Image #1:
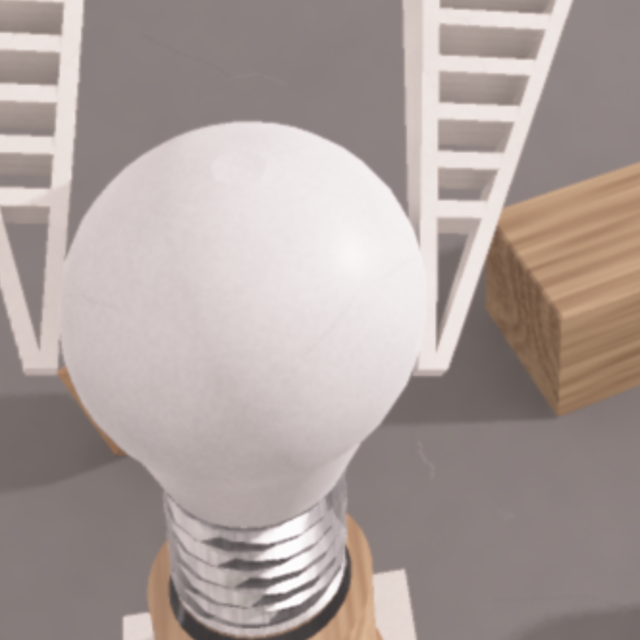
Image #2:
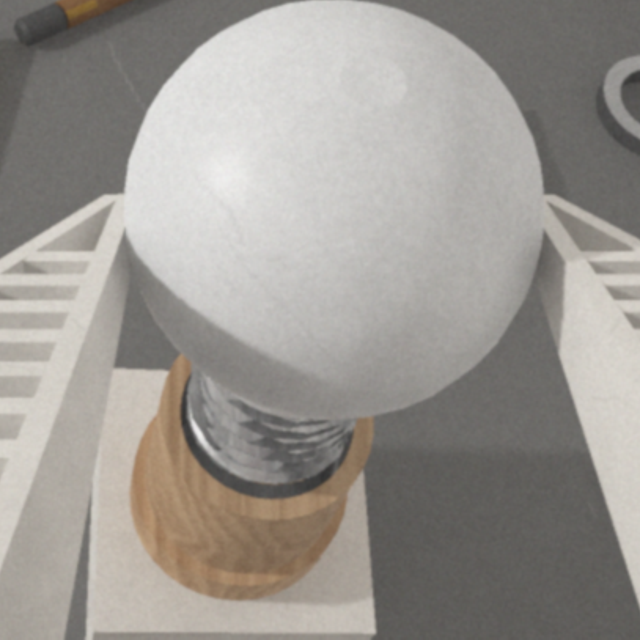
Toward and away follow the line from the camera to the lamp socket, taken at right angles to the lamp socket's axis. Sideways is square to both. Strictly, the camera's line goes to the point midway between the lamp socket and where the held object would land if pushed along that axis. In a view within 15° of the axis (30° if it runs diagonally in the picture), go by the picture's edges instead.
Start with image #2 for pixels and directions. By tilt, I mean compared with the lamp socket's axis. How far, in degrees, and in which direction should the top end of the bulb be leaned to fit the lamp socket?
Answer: 2° to the right

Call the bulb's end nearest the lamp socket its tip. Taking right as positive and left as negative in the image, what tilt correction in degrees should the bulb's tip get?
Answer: -2°
